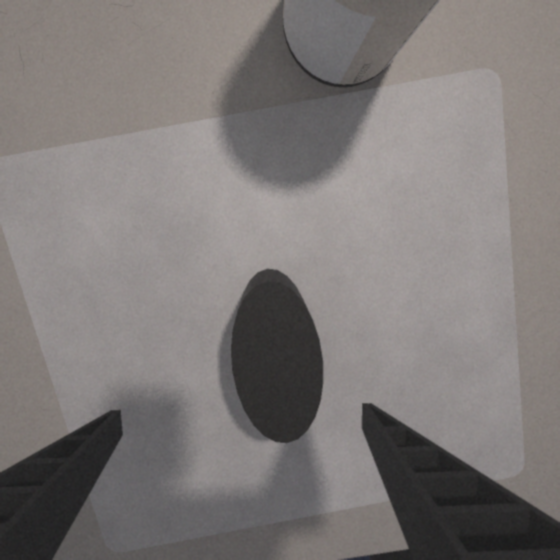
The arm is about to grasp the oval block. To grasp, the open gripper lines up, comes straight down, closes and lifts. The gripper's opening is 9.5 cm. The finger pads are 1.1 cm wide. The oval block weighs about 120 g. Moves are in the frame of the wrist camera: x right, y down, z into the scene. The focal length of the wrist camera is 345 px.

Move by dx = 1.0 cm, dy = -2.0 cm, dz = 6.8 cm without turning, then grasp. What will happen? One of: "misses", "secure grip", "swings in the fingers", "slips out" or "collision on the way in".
secure grip
